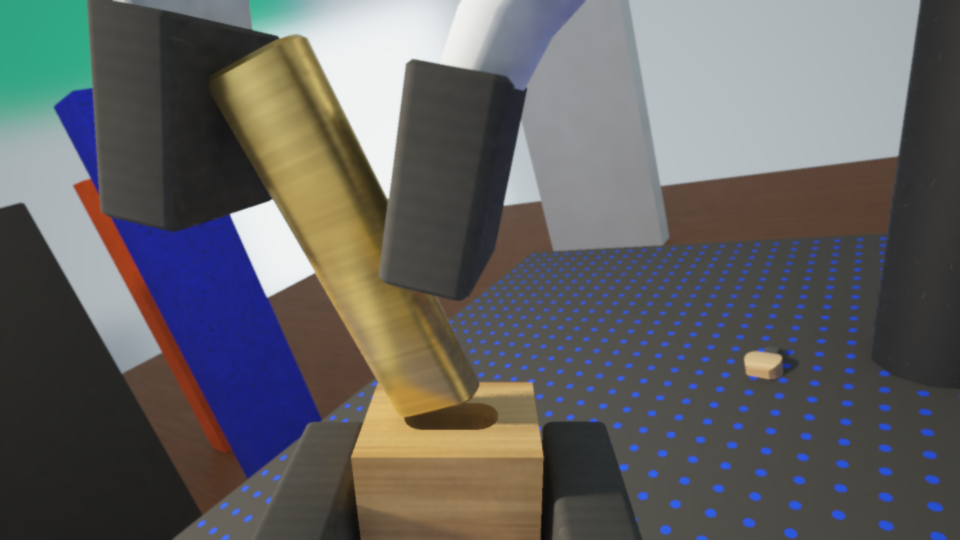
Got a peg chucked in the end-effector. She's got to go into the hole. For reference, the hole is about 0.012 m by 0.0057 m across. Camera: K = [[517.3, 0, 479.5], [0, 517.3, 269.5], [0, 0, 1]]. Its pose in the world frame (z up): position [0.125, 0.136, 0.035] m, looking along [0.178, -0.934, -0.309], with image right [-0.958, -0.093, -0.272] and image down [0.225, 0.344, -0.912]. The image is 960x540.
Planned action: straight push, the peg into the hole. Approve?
Not yet. Tilt the peg's back end 22 deg to the right, pivoting on its leading end. Twist it 9 deg anticlockwise, as seen from its back end. Shift the peg 0.0014 m to the right. Then slide it straight in.
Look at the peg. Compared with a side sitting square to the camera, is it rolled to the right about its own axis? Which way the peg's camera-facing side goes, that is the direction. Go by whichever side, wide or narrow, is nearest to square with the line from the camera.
no
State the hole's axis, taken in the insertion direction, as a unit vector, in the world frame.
[0.26, 0.00, -0.97]
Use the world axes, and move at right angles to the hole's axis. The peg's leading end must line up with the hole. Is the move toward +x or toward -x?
-x
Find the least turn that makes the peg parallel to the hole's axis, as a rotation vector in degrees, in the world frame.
[3, -22, 1]
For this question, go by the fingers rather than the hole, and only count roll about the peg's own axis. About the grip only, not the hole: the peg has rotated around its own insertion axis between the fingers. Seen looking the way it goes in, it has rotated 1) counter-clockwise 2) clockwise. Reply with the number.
1
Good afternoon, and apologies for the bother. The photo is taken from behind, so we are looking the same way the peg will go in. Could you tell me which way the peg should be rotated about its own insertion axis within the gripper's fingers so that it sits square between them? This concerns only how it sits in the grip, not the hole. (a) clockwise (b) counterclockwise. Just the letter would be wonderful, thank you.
a
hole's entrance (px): (451,415)
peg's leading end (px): (439,400)
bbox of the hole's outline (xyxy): [404, 402, 498, 430]
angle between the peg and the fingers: 34 deg
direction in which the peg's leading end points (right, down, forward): [0.39, 0.86, 0.33]
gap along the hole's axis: 0.0021 m
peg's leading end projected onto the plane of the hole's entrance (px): (439,414)
